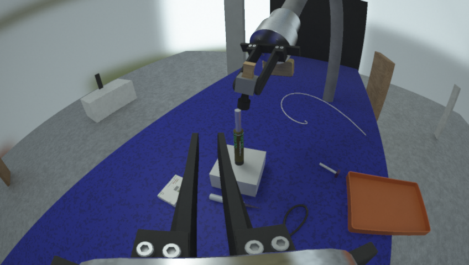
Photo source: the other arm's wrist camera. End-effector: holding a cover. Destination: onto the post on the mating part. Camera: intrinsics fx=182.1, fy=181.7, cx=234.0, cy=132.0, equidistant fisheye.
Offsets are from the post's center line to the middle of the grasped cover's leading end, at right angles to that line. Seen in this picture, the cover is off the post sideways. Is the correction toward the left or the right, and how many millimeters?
Toward the left, 8.7 mm
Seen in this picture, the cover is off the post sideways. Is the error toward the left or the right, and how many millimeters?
Toward the right, 8.7 mm
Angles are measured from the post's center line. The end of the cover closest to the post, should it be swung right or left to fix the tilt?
It should be swung right.
